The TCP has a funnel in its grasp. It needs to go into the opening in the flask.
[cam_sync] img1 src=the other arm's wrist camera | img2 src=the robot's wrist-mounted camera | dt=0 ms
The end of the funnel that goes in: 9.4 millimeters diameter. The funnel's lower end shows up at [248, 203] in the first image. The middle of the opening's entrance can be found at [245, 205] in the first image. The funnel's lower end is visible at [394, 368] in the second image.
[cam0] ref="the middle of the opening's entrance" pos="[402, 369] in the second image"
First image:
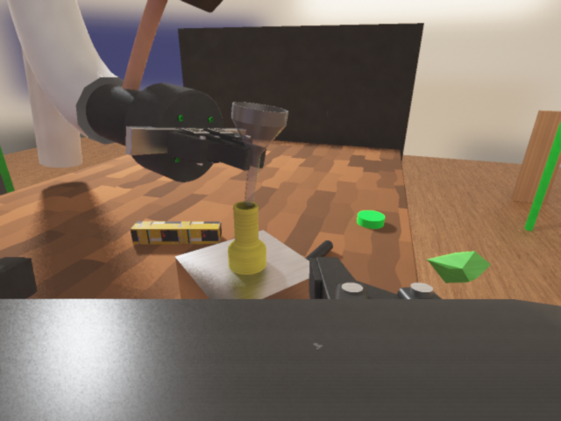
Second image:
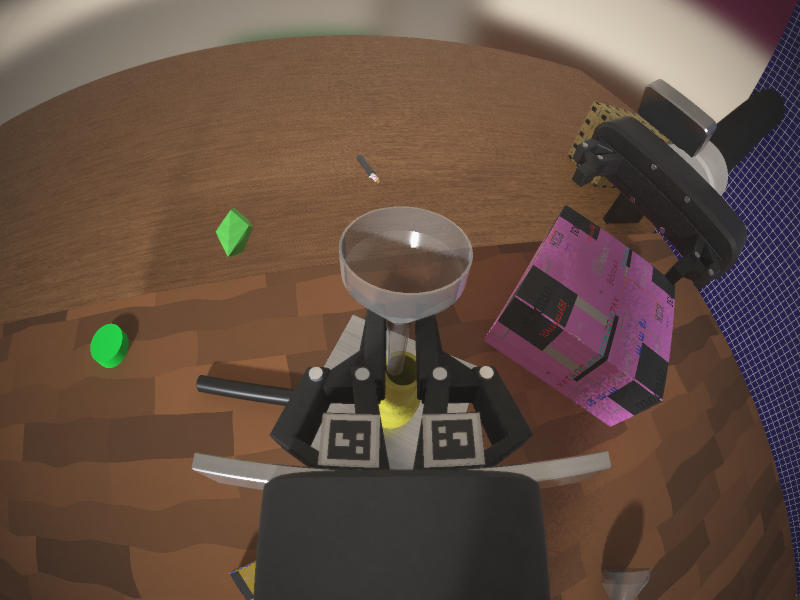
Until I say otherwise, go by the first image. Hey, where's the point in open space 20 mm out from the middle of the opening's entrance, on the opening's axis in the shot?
[244, 182]
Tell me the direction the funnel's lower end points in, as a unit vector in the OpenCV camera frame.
[-0.15, 0.91, 0.39]
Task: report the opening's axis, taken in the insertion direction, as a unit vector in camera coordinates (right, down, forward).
[-0.01, 0.92, 0.39]
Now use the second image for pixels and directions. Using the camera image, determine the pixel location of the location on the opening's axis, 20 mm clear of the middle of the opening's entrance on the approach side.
[409, 352]
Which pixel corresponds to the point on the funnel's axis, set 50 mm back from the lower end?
[401, 300]
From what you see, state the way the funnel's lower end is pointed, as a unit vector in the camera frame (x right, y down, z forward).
[-0.06, 0.64, 0.76]
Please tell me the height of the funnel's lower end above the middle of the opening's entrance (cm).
0.06 cm
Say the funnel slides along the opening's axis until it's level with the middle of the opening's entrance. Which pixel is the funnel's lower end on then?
[394, 369]
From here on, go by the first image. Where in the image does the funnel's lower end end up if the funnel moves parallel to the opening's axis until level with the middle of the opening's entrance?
[248, 204]
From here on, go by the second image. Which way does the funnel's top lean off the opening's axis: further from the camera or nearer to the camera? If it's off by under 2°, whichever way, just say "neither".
Further
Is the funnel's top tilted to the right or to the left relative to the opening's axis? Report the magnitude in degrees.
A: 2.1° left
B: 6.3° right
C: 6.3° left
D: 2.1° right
C
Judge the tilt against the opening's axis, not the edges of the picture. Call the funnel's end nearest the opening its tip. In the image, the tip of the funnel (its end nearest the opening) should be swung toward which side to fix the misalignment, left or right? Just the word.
left
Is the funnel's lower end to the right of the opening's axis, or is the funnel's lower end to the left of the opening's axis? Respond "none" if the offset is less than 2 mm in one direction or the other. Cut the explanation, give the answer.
Left
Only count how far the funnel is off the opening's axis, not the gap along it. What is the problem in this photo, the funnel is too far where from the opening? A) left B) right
A
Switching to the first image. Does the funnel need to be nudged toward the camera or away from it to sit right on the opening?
Toward it
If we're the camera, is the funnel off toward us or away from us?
away from us
